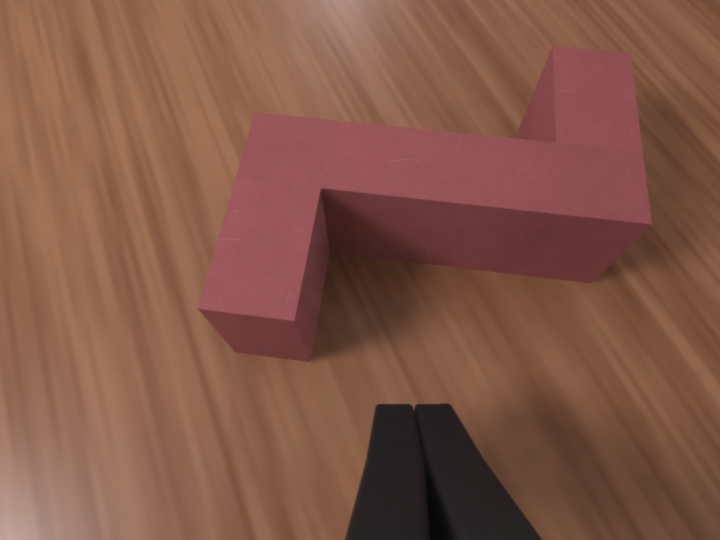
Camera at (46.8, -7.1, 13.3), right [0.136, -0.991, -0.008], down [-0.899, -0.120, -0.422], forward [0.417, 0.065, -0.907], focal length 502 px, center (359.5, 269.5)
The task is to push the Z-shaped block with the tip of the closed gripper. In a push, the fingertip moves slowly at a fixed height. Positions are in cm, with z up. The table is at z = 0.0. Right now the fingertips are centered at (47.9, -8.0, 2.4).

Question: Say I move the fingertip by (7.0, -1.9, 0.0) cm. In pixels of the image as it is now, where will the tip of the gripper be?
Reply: (512, 183)

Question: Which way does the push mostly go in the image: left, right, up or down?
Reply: up

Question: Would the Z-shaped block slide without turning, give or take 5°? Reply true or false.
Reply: false
